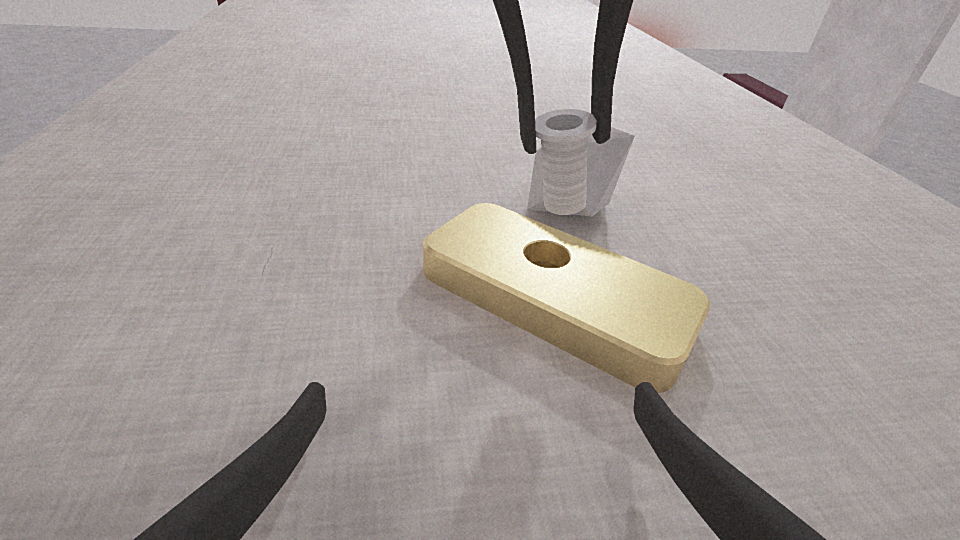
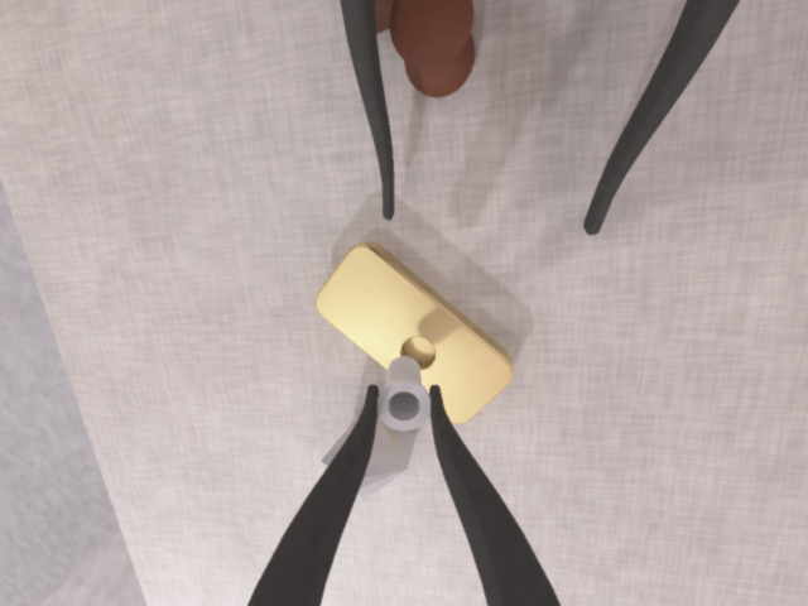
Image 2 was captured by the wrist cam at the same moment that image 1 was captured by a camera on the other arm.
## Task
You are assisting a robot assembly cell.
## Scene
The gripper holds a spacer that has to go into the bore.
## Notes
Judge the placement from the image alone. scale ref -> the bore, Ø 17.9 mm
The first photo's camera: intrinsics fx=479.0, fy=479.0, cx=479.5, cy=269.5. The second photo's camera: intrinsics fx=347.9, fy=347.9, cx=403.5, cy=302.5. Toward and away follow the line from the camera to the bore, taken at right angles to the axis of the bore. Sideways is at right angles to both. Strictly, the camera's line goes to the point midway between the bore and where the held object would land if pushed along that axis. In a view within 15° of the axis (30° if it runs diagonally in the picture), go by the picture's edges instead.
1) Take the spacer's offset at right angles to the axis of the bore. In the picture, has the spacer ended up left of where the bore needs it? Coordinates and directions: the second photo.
Yes
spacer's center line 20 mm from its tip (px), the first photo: (564, 152)
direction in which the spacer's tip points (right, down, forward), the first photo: [0.12, 0.75, 0.65]
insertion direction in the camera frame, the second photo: [0.19, -0.25, 0.95]
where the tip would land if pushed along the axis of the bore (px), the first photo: (554, 255)
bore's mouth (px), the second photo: (417, 353)
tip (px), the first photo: (564, 203)
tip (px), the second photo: (403, 371)
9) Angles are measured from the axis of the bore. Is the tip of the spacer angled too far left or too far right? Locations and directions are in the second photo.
Too far left
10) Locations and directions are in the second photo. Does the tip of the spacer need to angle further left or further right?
Further right
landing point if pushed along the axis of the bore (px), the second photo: (412, 351)
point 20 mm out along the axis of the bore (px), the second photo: (411, 370)
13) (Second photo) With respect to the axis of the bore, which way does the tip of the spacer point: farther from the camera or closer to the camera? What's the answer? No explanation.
farther
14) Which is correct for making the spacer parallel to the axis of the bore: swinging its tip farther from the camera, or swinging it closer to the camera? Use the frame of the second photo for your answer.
closer
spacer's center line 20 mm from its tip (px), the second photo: (403, 392)
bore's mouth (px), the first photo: (547, 253)
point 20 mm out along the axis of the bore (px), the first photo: (555, 209)
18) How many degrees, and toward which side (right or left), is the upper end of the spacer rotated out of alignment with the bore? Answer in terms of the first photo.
10.0° to the left
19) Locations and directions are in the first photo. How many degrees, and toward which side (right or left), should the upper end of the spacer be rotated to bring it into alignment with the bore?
10.0° to the right
